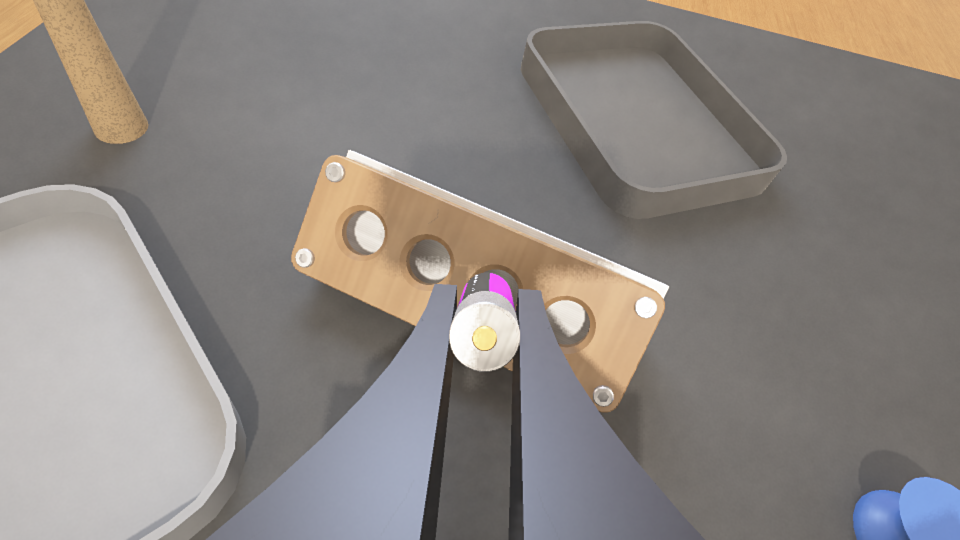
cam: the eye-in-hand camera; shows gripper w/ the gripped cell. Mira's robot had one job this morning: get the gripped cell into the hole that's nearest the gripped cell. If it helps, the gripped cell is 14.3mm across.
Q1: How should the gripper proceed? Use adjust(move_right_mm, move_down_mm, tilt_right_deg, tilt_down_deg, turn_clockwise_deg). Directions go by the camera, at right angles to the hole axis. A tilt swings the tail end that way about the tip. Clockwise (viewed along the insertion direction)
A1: adjust(0.6, 0.6, -9, 0, 0)

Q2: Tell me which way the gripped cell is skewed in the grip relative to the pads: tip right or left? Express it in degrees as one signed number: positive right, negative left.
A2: 0.0

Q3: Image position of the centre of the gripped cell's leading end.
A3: (487, 296)

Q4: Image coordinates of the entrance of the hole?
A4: (494, 293)

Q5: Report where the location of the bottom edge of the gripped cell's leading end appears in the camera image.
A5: (487, 320)

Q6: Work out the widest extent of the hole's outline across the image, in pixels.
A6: 47 px

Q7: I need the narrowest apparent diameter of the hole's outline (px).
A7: 46 px

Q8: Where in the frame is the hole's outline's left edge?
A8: (471, 292)

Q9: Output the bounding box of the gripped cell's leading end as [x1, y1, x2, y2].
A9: [462, 272, 511, 320]

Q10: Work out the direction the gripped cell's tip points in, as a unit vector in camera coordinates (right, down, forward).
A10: [0.02, -0.12, 0.99]

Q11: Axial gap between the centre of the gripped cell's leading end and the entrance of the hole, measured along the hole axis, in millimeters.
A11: Can't tell exactly from nearly end-on: probably 0 to 14 mm. A look from the side would help.

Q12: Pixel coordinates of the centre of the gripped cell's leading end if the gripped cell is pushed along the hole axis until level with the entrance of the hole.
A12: (493, 291)
